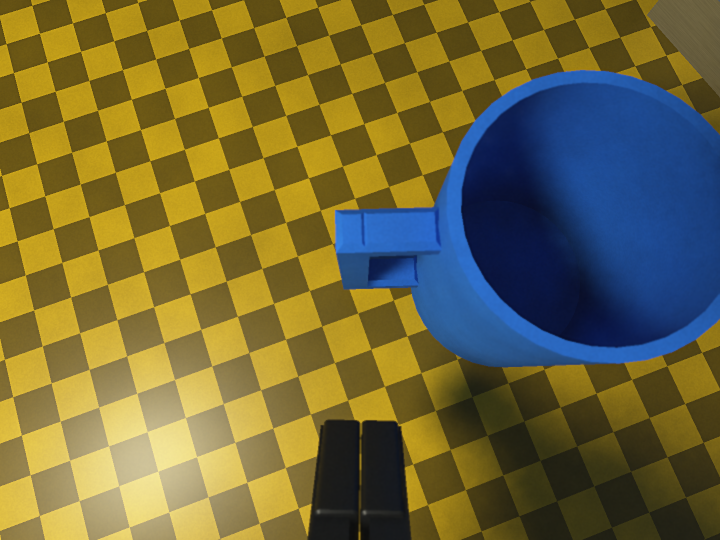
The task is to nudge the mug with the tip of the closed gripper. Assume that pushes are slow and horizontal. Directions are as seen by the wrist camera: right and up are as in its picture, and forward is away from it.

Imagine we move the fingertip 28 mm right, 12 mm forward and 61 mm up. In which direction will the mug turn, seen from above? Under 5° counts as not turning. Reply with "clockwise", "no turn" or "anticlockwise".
clockwise

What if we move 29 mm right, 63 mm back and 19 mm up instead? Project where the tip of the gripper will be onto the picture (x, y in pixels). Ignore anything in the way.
(555, 467)
